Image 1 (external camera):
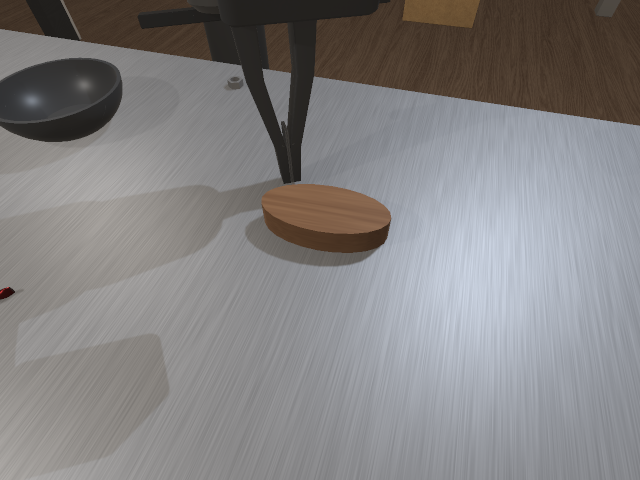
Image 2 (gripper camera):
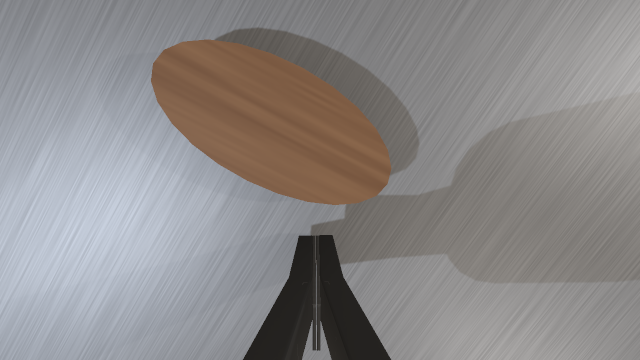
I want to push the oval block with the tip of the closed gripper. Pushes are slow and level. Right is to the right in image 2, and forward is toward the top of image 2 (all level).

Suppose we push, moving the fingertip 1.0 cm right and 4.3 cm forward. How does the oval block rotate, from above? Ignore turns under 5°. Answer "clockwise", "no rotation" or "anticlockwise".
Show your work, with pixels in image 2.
The push goes from (315, 254) to (343, 141).
In image 2, it goes mostly up.
The center of mass is at (277, 124).
The push's line passes right of the center of mass.
Pushing up, right of the center of mass, turns it counterclockwise.
Answer: anticlockwise
